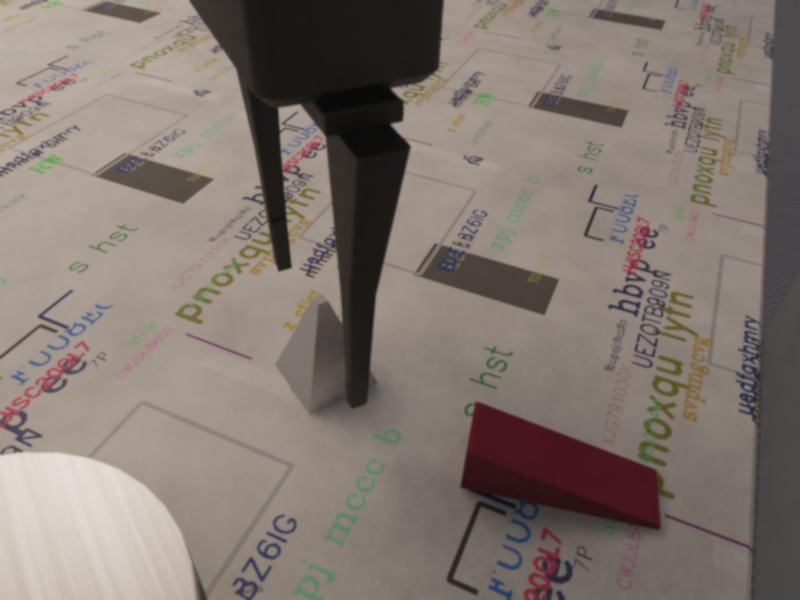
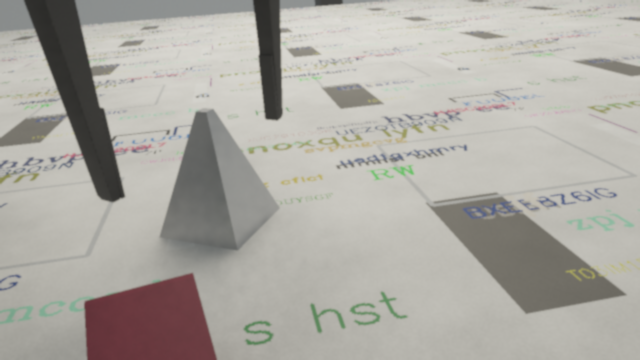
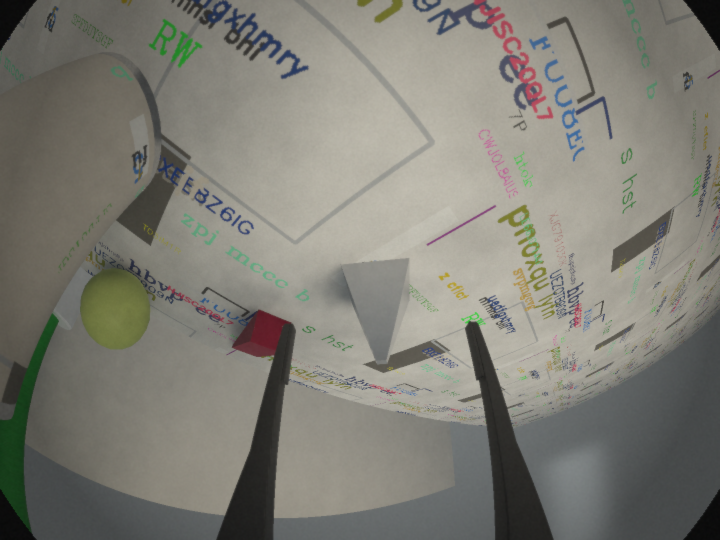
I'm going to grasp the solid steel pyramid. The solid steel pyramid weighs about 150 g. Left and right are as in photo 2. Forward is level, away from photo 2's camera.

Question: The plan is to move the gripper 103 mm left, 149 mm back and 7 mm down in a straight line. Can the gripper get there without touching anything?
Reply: No.
